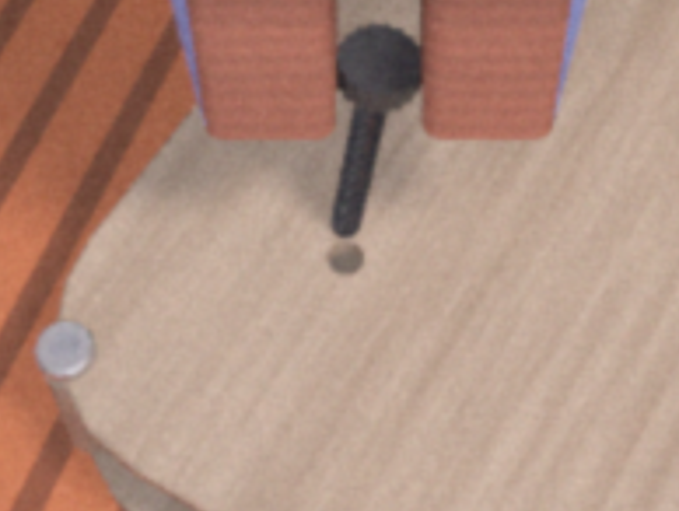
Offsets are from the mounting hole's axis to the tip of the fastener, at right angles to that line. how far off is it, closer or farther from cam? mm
farther, 3.3 mm
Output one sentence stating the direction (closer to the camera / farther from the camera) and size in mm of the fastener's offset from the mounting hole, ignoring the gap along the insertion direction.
The fastener is 3.3 mm farther from the camera.
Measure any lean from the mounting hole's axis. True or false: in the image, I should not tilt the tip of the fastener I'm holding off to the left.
True
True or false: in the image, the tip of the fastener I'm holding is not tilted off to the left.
False
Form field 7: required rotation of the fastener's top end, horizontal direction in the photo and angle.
Left, 7.1°
